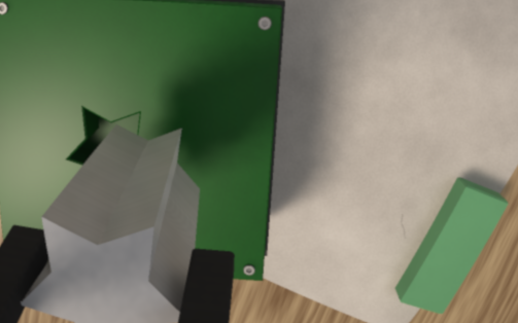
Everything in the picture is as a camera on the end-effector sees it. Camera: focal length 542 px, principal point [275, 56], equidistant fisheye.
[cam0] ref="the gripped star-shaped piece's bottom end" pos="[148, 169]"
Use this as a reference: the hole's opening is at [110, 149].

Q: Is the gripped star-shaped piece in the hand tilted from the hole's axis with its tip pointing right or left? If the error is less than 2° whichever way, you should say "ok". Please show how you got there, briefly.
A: Tip at [148, 169]
50 mm back along its center line: [122, 233]
If it were straight, that would be at [104, 239]
The difference has a component of 18.9 px right
At about 4.07 px/mm, that's 18.9 / 4.07 = 4.6 mm
Its tail end leans asin(4.6 / 50) = 5° that way, so its tip points left
=> Left

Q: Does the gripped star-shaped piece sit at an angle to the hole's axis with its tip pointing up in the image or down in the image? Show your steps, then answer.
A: Tip at [148, 169]
50 mm back along its center line: [122, 233]
If it were straight, that would be at [104, 239]
The difference has a component of 7.1 px up in the image
At about 3.79 px/mm, that's 7.1 / 3.79 = 1.9 mm
Its tail end leans asin(1.9 / 50) = 2° that way, so its tip points down in the image
=> Down

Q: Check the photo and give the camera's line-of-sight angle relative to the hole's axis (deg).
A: 24°

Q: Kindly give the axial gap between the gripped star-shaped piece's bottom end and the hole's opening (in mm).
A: 21.8 mm

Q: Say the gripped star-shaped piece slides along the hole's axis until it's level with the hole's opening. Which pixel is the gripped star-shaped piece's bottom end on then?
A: [161, 149]

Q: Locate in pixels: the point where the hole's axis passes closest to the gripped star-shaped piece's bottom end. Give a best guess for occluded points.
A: [92, 169]

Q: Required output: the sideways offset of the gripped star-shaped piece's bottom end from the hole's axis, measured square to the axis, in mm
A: 18.8 mm
